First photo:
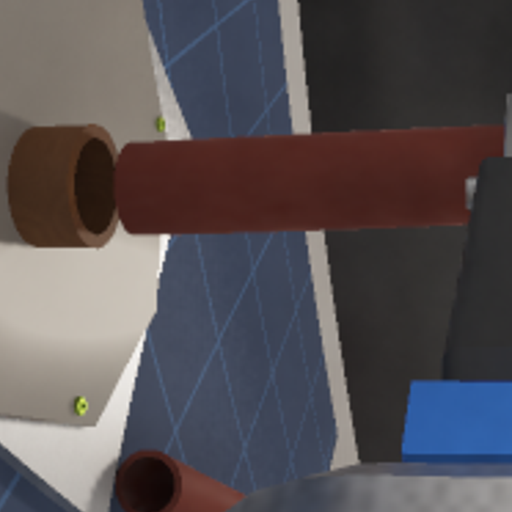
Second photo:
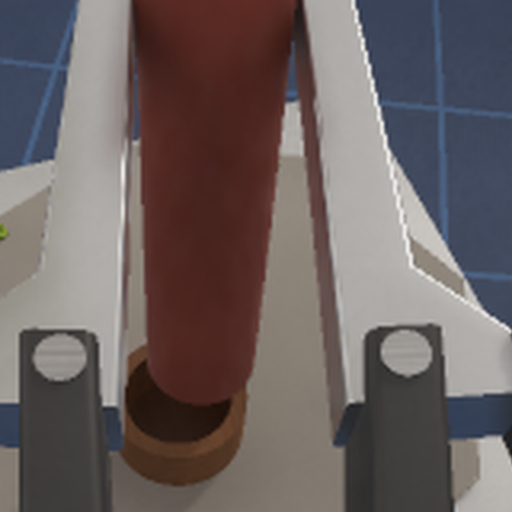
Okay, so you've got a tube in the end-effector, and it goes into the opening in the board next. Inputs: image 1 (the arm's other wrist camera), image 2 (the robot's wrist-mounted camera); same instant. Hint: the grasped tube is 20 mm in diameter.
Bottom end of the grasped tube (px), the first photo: (132, 189)
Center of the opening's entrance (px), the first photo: (96, 186)
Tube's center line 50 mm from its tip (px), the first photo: (359, 180)
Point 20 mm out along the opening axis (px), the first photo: (182, 184)
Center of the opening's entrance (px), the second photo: (178, 395)
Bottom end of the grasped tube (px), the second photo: (200, 358)
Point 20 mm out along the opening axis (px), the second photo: (178, 345)
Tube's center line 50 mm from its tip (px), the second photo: (208, 188)
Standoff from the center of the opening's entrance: 5.5 mm
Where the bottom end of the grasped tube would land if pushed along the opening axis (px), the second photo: (200, 371)
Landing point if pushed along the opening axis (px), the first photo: (110, 189)

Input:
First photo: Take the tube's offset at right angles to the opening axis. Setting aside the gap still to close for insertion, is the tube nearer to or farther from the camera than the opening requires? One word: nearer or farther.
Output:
farther

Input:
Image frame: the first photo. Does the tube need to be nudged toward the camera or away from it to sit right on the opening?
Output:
Toward it

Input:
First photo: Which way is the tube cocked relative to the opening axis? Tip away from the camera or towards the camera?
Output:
Towards

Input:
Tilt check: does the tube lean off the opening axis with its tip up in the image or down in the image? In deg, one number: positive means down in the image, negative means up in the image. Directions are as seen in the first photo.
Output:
1
